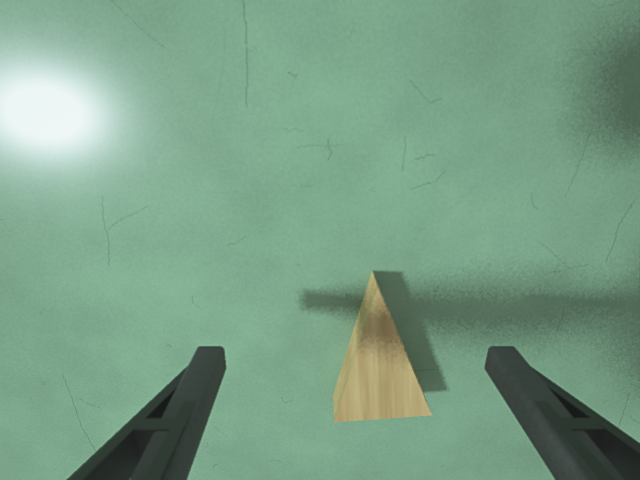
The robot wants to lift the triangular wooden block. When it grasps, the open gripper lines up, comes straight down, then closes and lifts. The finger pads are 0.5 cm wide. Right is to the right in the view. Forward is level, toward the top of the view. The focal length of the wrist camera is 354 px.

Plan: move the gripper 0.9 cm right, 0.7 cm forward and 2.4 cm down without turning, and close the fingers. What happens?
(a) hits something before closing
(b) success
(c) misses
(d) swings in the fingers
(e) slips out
b

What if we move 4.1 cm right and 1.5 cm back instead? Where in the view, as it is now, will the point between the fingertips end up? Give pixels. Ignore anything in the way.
(498, 401)
